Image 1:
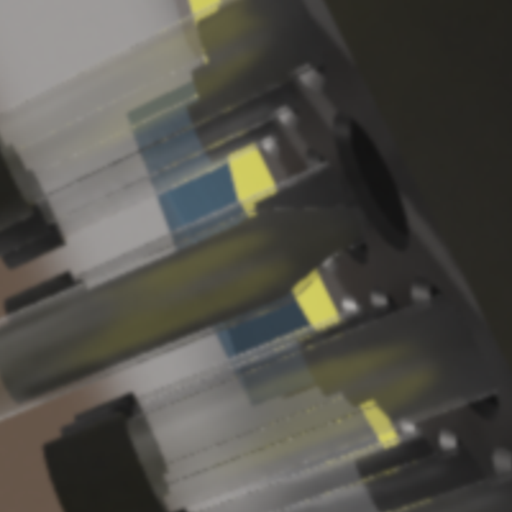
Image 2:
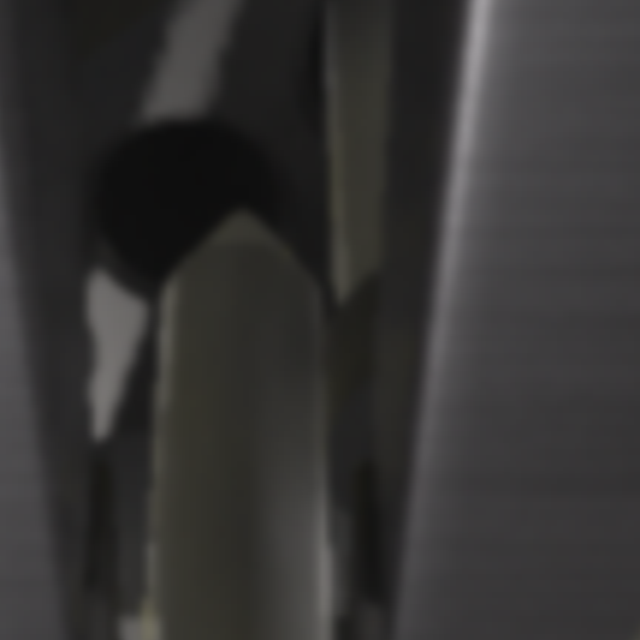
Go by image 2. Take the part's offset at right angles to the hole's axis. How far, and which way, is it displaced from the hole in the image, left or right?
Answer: 4.5 mm right
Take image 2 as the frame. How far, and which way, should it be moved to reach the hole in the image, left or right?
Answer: 4.5 mm left
